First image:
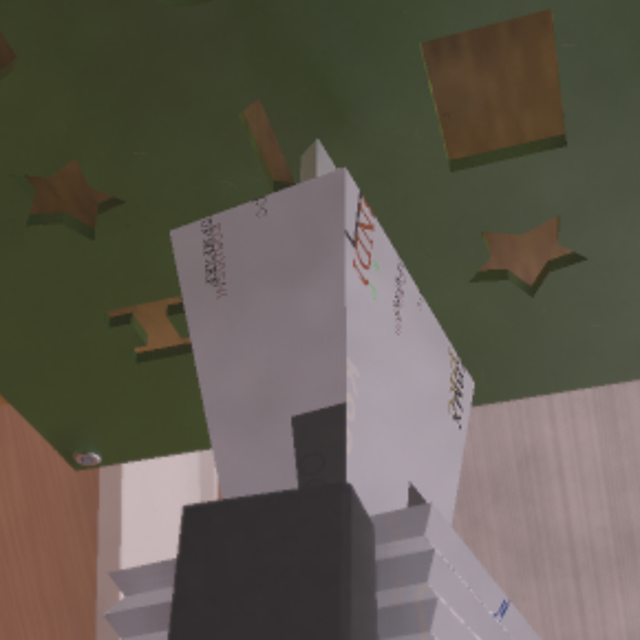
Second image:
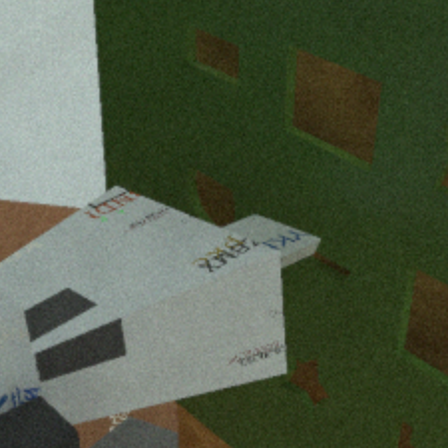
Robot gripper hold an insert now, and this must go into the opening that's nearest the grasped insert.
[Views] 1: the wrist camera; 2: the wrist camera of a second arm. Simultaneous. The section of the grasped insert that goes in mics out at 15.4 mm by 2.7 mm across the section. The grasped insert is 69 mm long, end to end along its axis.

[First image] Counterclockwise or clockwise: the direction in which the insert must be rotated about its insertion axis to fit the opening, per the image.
clockwise
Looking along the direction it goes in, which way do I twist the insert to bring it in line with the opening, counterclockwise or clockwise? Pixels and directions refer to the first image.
Twist it 9° clockwise.
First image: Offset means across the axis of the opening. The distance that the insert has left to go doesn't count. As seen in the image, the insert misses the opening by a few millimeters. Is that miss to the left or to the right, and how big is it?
To the right, 8 mm
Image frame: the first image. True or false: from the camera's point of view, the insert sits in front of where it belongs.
True
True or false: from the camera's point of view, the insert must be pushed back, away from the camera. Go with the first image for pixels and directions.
True
